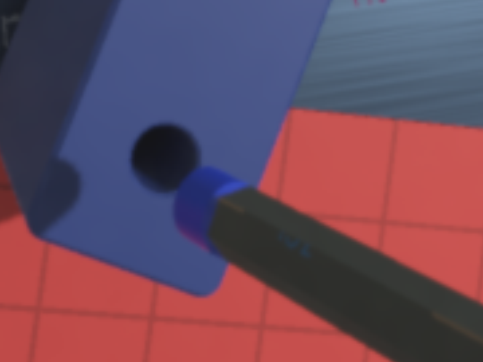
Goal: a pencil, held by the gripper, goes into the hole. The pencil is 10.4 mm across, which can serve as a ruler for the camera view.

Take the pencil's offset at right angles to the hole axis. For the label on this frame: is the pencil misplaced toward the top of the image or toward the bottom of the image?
Top
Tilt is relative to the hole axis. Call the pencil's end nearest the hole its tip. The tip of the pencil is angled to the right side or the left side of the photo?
It is angled to the left side.
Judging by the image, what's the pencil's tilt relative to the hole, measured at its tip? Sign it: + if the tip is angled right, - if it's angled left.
-21°
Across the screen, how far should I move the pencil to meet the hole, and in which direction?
1.7 mm to the right
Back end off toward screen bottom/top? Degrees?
Toward screen bottom, 2°
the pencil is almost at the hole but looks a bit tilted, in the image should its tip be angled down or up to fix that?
its tip should be angled down.
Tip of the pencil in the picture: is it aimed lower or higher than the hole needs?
higher
